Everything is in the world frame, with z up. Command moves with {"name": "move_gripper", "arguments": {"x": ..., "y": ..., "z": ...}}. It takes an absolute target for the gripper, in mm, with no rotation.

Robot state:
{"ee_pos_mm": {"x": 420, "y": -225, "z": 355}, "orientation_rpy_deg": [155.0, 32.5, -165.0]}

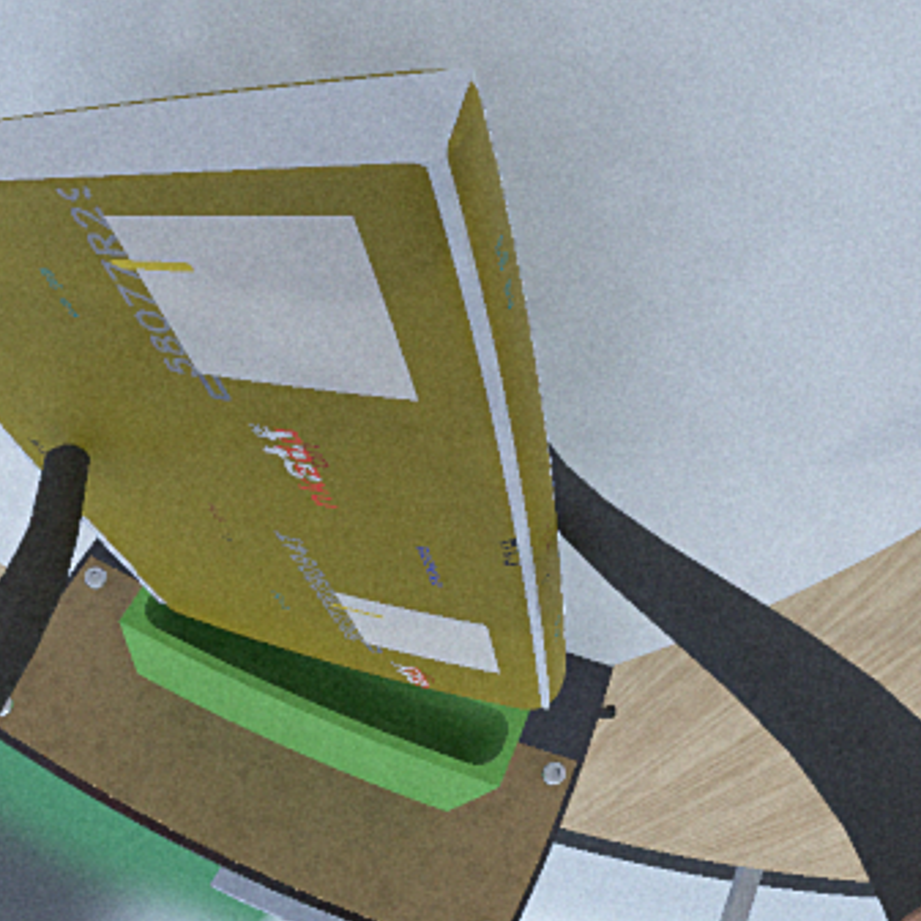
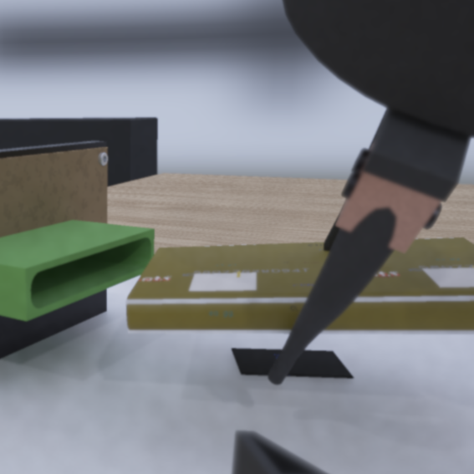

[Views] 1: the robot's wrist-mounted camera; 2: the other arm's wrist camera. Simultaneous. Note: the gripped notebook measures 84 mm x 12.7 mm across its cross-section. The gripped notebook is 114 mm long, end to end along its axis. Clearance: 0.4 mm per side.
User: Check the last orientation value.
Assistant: [155.0, 32.5, -165.0]
